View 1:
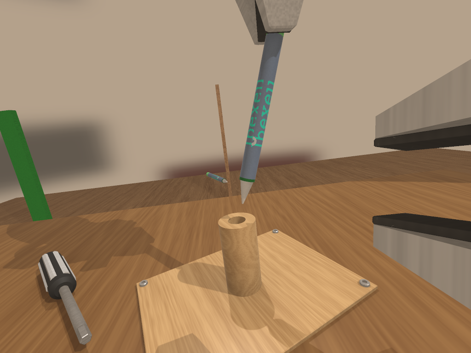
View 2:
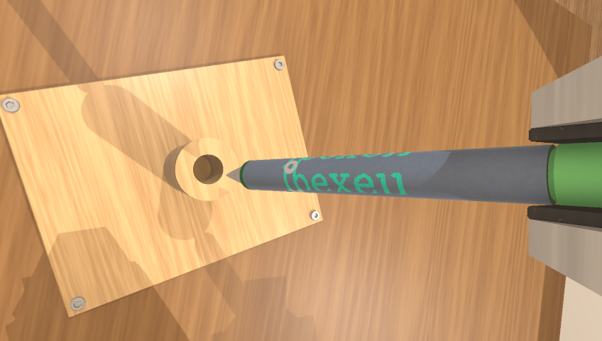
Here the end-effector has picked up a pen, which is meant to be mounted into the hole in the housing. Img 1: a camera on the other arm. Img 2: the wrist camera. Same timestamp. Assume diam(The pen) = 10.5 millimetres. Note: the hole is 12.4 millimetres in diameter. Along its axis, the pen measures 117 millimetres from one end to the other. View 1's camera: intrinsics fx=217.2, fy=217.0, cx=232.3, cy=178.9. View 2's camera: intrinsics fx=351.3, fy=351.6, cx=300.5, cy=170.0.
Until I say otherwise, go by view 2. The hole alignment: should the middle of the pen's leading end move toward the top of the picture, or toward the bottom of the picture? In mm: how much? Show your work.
Leading end at (227, 175), hole at (208, 169)
Gap along the axis ≈ 12.0 mm
Pushed straight in, it lands at (220, 174)
Its miss has a component of 5.2 px toward the bottom of the picture
Scale that way ≈ 2.4 px/mm
Offset = 5.2 / 2.4 = 2.2 mm
Answer: 2.2 mm up
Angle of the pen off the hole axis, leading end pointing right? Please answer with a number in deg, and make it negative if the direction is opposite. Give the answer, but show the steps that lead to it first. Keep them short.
Leading end at (227, 175)
50 mm back along its center line: (321, 174)
If it were straight, that would be at (275, 179)
The difference has a component of 48.9 px right
At about 3.28 px/mm, that's 48.9 / 3.28 = 14.9 mm
Its back end leans asin(14.9 / 50) = 17° that way, so its leading end points left
Answer: -17
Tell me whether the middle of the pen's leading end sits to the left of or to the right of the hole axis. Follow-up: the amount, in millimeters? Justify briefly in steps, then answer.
Leading end at (227, 175), hole at (208, 169)
Gap along the axis ≈ 12.0 mm
Pushed straight in, it lands at (220, 174)
Its miss has a component of 11.8 px right
Scale that way ≈ 2.41 px/mm
Offset = 11.8 / 2.41 = 4.9 mm
Answer: 4.9 mm right
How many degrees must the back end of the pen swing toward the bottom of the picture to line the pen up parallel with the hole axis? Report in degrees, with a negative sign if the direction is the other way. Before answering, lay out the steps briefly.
Leading end at (227, 175)
50 mm back along its center line: (321, 174)
If it were straight, that would be at (275, 179)
The difference has a component of 3.3 px toward the top of the picture
At about 3.65 px/mm, that's 3.3 / 3.65 = 0.9 mm
Its back end leans asin(0.9 / 50) = 1° that way, so its leading end points toward the bottom of the picture
Answer: 1
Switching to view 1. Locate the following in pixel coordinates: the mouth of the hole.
(236, 220)
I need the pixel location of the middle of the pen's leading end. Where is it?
(242, 203)
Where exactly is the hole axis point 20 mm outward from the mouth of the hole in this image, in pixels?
(233, 192)
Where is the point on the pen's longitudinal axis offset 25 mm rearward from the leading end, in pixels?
(249, 167)
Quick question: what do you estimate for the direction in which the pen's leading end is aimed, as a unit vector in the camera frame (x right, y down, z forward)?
[-0.18, 0.97, 0.15]
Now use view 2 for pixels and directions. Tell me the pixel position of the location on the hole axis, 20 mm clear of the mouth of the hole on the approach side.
(219, 169)
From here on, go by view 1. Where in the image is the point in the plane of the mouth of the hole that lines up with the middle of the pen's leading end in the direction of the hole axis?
(244, 219)
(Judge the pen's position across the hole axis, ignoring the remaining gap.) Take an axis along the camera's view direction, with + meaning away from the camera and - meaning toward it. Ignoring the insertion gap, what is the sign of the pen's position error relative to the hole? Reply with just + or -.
-
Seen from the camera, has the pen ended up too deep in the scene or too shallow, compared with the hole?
Too shallow
